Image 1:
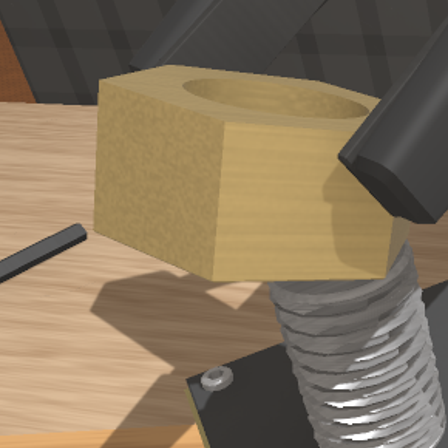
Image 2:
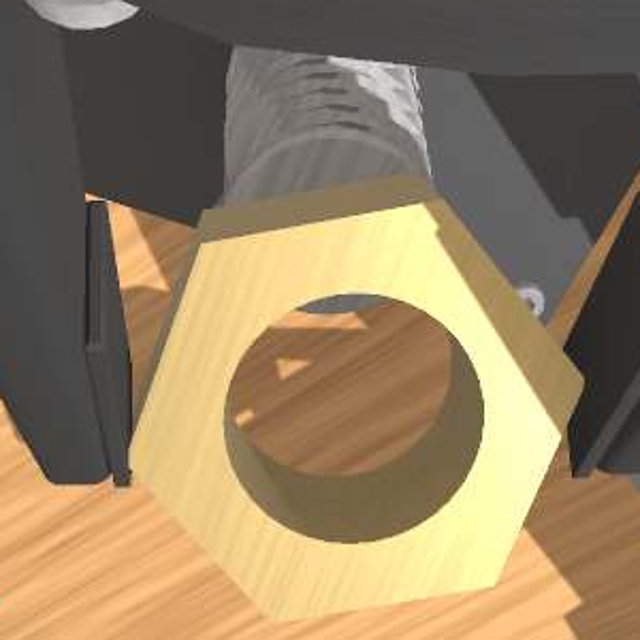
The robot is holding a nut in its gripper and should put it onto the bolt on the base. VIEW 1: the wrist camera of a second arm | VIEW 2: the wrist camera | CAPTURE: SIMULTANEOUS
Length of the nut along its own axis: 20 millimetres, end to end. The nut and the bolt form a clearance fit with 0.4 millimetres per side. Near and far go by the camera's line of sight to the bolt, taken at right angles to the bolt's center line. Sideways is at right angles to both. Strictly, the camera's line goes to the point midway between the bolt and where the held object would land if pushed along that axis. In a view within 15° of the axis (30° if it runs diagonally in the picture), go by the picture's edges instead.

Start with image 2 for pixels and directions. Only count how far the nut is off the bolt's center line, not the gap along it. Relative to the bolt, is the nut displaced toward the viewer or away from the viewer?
Away from the viewer

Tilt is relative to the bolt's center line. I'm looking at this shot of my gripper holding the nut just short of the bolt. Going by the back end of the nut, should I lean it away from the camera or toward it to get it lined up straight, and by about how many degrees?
Away from the camera, 22°

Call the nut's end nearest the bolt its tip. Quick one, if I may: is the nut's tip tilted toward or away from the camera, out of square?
Away

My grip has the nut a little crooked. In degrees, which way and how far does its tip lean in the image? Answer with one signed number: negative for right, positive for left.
4°
